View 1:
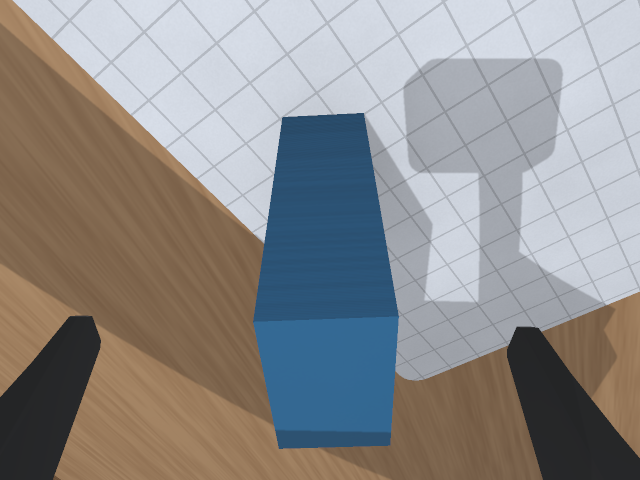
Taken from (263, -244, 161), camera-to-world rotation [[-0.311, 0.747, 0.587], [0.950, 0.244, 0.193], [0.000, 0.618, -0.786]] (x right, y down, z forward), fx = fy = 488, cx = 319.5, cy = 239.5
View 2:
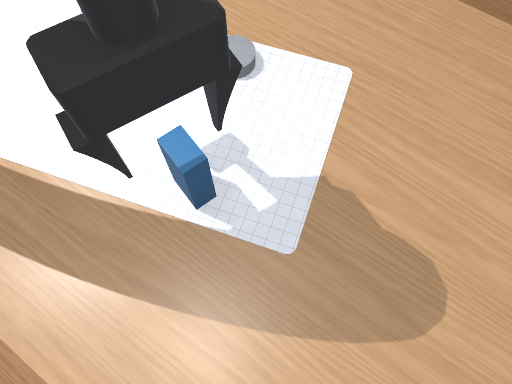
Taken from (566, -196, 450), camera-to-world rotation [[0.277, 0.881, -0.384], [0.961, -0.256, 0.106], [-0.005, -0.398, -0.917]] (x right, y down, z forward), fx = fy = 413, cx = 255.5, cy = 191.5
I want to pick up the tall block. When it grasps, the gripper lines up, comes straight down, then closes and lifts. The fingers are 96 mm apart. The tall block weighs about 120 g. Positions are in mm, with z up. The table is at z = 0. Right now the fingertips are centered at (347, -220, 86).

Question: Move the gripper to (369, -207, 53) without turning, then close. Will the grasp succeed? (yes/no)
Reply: yes

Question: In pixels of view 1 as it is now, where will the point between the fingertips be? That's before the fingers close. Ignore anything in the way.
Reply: (329, 305)

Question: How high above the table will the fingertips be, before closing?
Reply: 53 mm

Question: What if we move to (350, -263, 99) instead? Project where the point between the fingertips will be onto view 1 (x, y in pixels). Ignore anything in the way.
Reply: (95, 349)

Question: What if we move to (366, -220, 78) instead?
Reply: (285, 356)

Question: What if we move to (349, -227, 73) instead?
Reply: (278, 293)

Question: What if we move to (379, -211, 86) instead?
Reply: (304, 416)
